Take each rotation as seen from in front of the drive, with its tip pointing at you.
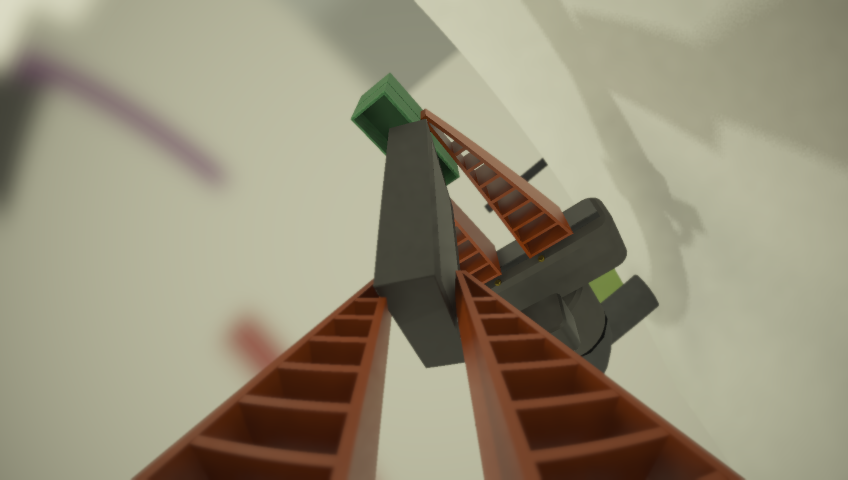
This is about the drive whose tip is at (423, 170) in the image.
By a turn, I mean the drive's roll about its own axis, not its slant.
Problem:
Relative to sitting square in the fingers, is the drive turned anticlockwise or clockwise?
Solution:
Clockwise
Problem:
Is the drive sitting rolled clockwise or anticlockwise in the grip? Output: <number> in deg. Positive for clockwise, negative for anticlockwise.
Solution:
16
